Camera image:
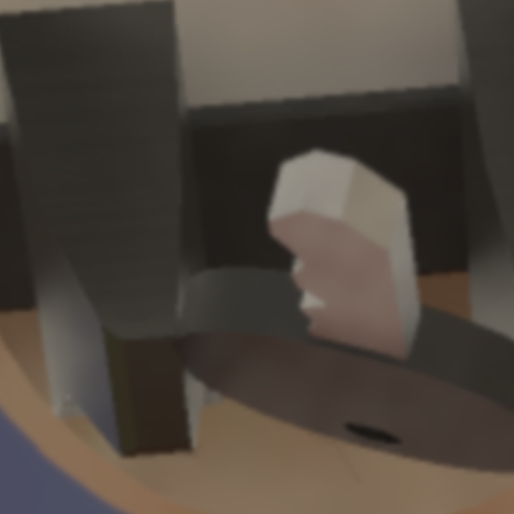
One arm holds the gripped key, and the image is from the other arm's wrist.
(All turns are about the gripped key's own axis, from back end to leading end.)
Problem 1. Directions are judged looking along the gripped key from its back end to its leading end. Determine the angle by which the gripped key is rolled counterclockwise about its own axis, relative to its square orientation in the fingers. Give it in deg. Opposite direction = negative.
20
